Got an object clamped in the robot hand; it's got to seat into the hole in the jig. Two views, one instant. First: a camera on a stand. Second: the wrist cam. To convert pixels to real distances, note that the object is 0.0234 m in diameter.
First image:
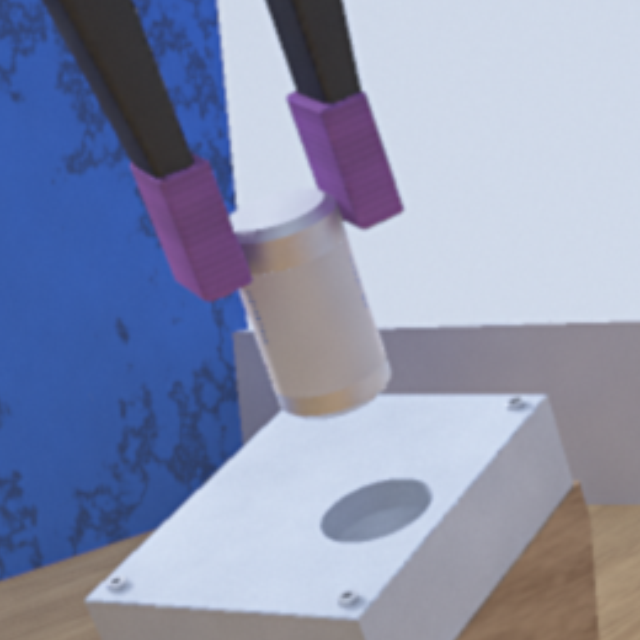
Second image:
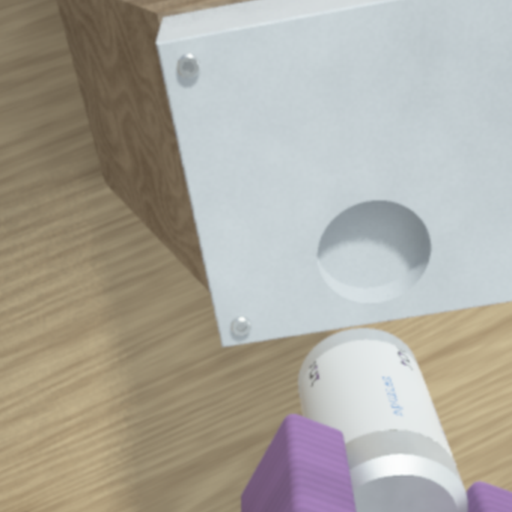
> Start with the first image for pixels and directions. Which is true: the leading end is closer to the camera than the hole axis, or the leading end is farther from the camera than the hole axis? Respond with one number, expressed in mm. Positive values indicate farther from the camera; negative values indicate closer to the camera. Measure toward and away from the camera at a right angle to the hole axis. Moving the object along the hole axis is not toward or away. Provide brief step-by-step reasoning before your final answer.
The first image: leading end at (338, 396), hole at (376, 509)
The second image: leading end at (356, 374), hole at (374, 253)
Let g be the gap along the axis, d the offset away from the first image's camera, and s the offset to the right in the first image
s ≈ 0.3 mm
In the first image it looks 24.5 mm out along the axis: 0.88 g + 0.47 d = 24.5
In the second image it looks -10.8 mm across the axis (right is positive): 0.87 d + 0.49 s = -10.8
Solving: g = 34.6 mm, d = -12.6 mm
Answer: -12.6

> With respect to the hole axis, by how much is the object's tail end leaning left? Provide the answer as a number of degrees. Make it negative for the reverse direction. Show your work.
Leading end at (338, 396)
30 mm back along its center line: (294, 264)
If it were straight, that would be at (292, 265)
The difference has a component of 2.0 px right
At about 5.11 px/mm, that's 2.0 / 5.11 = 0.4 mm
Its tail end leans asin(0.4 / 30) = 1° that way, so its leading end points left
Answer: -1

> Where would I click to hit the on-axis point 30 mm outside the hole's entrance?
(334, 391)

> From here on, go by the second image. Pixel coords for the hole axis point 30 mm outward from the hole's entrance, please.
(396, 319)

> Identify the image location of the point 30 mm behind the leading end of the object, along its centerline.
(382, 473)

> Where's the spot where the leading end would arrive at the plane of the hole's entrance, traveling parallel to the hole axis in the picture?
(337, 292)

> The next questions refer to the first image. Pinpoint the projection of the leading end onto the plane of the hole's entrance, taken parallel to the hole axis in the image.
(387, 535)

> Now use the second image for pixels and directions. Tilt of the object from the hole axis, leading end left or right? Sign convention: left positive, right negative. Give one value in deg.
1

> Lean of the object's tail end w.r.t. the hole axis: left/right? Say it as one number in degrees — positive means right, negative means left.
1
